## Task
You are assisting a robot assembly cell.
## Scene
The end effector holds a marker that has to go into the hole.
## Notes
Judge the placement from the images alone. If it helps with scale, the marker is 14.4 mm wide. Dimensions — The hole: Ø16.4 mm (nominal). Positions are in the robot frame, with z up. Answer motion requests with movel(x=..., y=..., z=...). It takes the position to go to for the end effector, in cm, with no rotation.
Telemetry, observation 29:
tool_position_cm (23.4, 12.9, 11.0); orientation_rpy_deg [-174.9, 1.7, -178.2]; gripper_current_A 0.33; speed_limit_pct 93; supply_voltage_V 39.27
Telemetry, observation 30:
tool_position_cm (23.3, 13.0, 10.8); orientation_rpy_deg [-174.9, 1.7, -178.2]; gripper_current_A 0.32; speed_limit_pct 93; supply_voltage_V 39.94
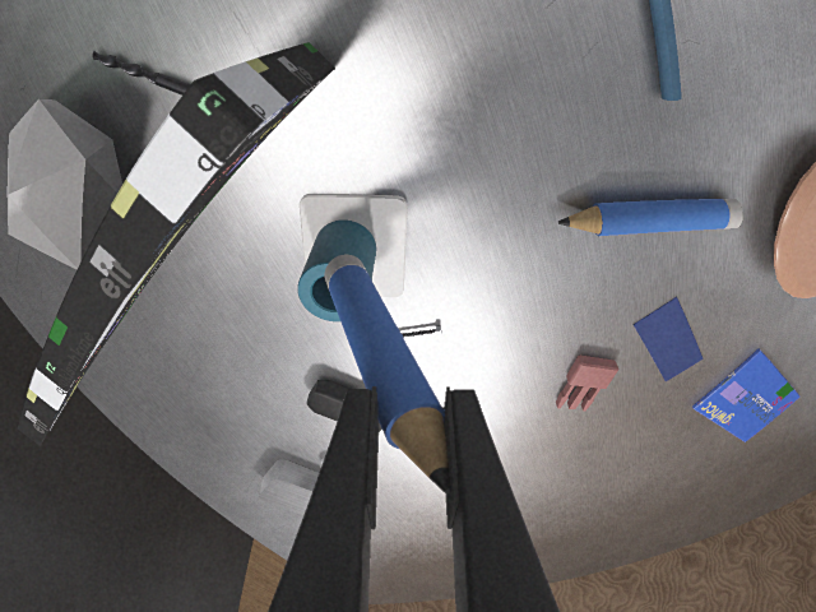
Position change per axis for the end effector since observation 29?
(-0.1, 0.1, -0.2)
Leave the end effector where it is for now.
movel(x=23.3, y=13.0, z=10.8)
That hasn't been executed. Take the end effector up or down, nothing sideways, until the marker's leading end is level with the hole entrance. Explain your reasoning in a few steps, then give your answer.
Now at (23.3, 13.0, 10.8)
Move by (0.0, 0.0, -0.4)
x: 23.3 + 0.0 = 23.3
y: 13.0 + 0.0 = 13.0
z: 10.8 - 0.4 = 10.4
Answer: movel(x=23.3, y=13.0, z=10.4)
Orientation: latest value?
[-174.9, 1.7, -178.2]
